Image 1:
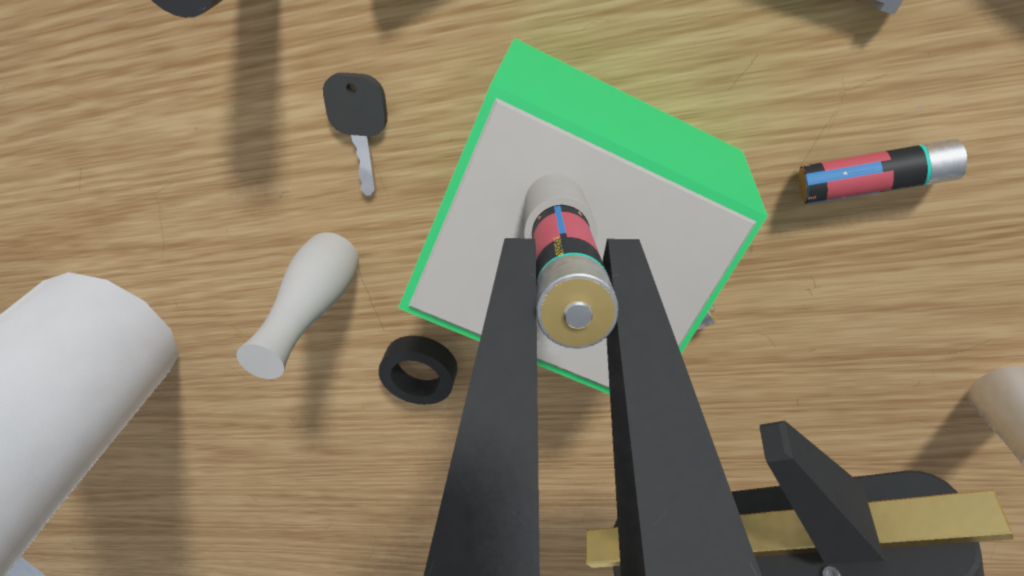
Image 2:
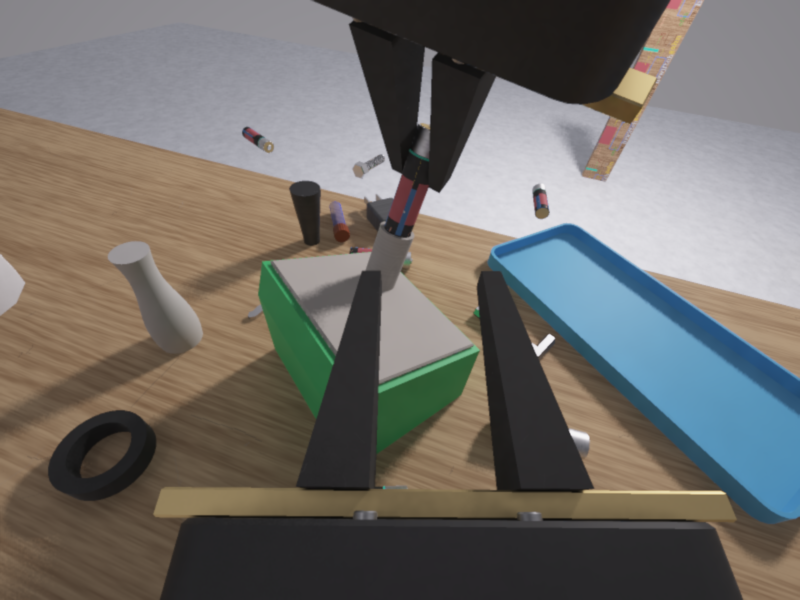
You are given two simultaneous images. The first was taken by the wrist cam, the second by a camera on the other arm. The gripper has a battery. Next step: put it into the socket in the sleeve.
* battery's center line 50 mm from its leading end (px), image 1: (577, 313)
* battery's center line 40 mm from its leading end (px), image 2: (425, 151)
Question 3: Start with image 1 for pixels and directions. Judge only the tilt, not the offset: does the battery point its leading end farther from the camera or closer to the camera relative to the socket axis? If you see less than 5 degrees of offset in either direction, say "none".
none
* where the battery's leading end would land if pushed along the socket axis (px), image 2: (397, 230)
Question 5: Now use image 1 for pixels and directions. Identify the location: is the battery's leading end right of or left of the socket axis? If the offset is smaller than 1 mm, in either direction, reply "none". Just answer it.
none
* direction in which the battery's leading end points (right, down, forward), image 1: [0.01, -0.36, 0.93]
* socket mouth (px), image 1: (560, 233)
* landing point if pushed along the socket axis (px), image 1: (560, 232)
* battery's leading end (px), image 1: (560, 233)
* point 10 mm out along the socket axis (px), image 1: (563, 245)
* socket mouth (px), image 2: (397, 230)
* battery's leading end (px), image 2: (397, 229)
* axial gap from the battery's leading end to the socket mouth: 0.2 mm
